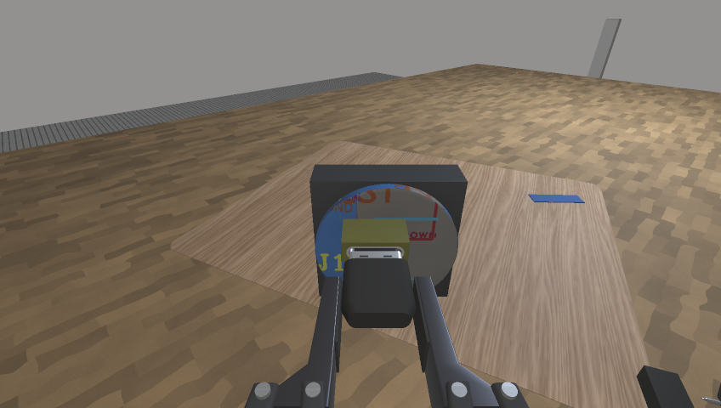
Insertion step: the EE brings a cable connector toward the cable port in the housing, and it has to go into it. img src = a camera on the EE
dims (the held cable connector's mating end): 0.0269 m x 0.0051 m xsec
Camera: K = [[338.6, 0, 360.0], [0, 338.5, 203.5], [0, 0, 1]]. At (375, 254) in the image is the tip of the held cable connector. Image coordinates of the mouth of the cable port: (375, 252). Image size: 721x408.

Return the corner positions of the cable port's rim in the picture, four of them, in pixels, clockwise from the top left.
(348, 248), (402, 248), (401, 257), (348, 257)
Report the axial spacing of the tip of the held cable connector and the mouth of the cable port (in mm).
1.5
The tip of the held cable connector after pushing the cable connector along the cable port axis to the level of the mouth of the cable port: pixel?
(375, 252)
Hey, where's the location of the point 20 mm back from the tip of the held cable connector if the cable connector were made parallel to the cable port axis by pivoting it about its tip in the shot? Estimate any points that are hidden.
(376, 282)
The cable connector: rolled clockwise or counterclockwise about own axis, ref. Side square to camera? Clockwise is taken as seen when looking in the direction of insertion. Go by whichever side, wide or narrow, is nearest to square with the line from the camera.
clockwise
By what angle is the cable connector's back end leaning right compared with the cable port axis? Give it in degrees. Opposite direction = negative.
0
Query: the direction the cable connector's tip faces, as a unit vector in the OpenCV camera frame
[0.00, -0.50, 0.86]
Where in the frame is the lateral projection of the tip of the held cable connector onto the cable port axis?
(375, 254)
